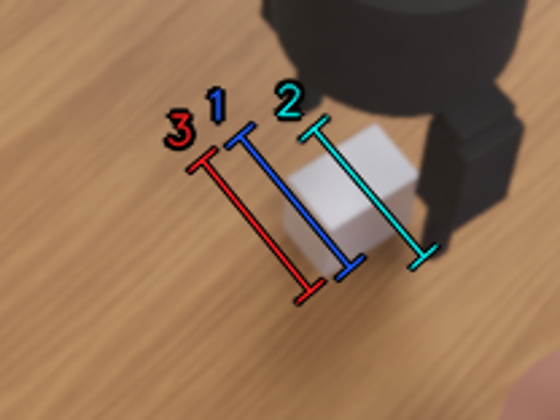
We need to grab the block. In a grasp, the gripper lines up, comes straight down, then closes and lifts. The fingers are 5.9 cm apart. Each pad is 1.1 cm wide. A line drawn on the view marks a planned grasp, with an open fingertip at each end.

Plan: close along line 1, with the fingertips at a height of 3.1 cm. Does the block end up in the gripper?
No
